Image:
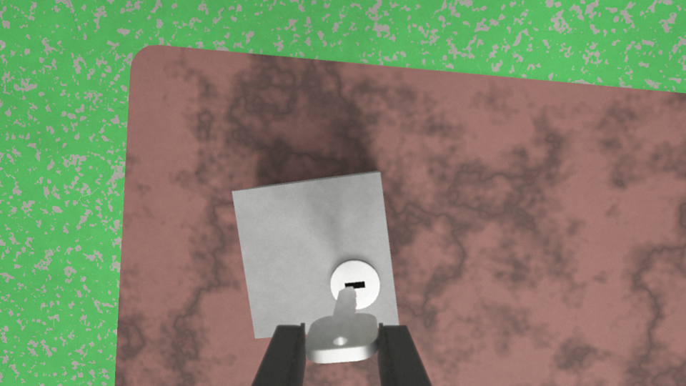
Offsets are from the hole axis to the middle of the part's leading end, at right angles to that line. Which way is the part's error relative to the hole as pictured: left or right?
Left
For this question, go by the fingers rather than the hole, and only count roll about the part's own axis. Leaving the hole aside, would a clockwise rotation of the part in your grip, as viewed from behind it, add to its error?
No
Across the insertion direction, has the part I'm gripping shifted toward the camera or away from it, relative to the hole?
It has shifted toward the camera.
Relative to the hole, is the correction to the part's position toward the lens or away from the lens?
Away from the lens
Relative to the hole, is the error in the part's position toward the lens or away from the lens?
Toward the lens
